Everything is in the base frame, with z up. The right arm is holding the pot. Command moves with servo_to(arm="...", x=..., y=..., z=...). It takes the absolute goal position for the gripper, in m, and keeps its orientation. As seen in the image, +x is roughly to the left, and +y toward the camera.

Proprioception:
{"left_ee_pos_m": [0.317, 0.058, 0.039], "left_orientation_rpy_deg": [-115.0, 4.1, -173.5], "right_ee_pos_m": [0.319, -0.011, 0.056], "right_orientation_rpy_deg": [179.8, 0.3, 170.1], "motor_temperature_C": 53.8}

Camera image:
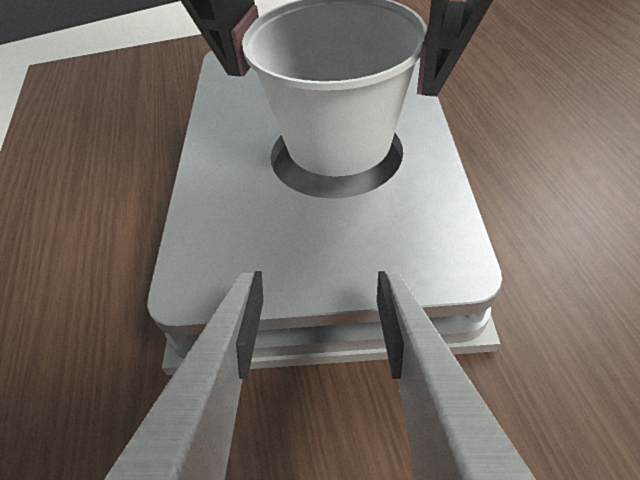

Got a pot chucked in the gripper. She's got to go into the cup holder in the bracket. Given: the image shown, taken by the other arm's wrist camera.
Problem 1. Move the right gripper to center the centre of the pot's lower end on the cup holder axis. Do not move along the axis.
servo_to(arm="right", x=0.320, y=-0.007, z=0.056)
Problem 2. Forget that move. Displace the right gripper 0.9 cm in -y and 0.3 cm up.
servo_to(arm="right", x=0.319, y=-0.020, z=0.059)
